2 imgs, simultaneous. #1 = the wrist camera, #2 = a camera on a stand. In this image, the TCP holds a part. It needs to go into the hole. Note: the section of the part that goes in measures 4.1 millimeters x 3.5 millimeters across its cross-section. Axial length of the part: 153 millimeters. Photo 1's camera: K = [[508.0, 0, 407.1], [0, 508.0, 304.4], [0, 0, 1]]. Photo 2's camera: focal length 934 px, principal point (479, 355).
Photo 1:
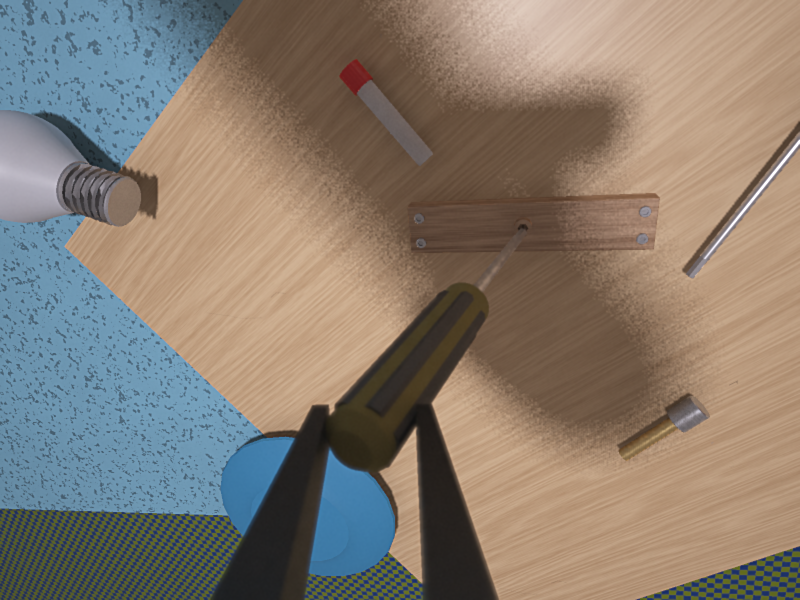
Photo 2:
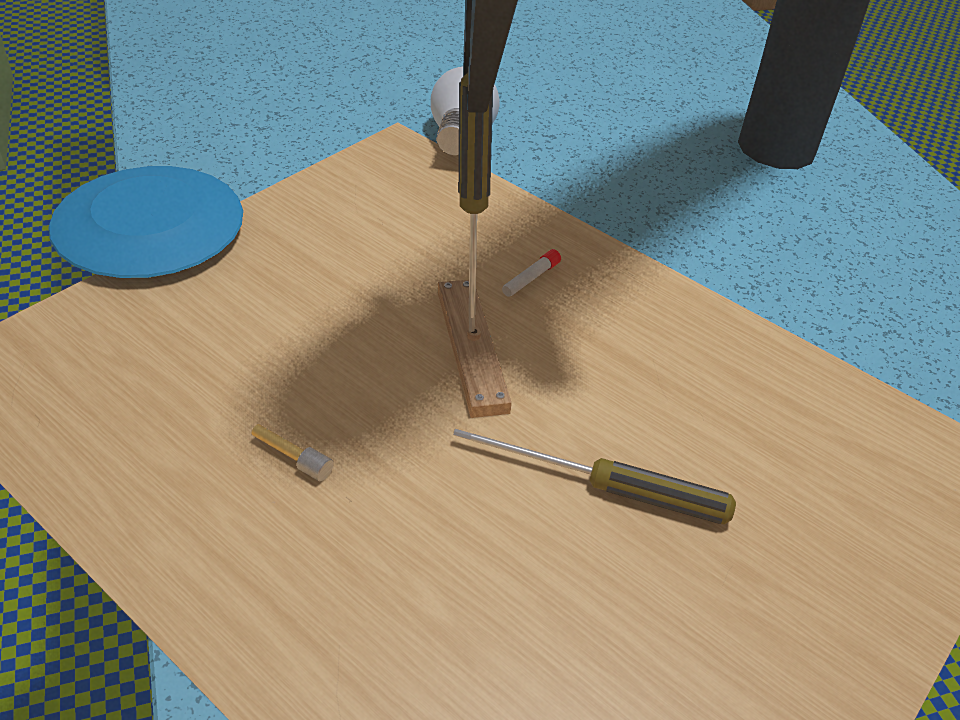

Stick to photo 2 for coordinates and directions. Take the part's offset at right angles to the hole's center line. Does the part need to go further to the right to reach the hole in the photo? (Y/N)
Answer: Y
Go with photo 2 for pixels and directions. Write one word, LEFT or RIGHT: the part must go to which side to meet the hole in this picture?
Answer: RIGHT
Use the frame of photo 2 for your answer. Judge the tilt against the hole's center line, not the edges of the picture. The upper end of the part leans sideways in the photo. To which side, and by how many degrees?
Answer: Left, 3°
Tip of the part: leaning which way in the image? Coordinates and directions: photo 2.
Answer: Right
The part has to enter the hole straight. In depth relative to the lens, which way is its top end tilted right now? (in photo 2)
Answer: Away from the lens
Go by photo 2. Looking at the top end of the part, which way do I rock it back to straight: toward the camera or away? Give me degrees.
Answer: Toward the camera, 12°
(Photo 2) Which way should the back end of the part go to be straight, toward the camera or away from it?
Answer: Toward the camera, by 12°.
